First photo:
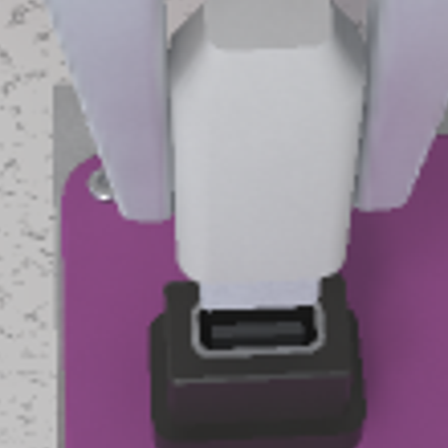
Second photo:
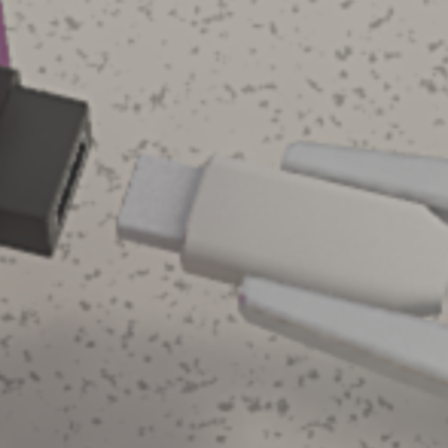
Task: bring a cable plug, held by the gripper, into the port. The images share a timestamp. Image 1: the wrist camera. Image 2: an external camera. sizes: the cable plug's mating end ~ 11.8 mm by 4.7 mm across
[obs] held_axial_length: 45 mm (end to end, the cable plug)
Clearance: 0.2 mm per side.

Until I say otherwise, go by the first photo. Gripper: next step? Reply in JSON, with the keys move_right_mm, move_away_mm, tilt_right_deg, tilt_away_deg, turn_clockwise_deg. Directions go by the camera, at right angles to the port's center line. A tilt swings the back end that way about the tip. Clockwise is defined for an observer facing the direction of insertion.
{"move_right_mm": 0.0, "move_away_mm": 0.0, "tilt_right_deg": 0, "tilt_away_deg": 0, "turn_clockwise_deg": 0}
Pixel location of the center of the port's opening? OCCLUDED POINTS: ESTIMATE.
(257,326)
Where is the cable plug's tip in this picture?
(258,288)
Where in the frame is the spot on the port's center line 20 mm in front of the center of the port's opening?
(260,229)
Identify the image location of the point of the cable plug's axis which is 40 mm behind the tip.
(266,54)
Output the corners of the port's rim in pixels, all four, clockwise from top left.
(197,307), (314,301), (318,345), (200,351)
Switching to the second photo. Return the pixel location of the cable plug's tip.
(127,195)
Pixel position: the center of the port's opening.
(70,180)
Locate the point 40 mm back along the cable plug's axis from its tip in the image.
(414,266)
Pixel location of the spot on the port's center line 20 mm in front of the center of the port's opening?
(212,216)
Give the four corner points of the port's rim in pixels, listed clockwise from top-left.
(83,133), (85,151), (58,228), (56,210)
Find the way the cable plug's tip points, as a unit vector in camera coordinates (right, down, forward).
[-0.96, -0.23, 0.16]
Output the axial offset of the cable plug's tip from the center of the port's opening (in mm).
8 mm
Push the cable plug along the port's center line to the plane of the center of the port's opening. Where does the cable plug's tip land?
(70,180)
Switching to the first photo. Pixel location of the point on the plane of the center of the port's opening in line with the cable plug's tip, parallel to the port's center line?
(257,325)
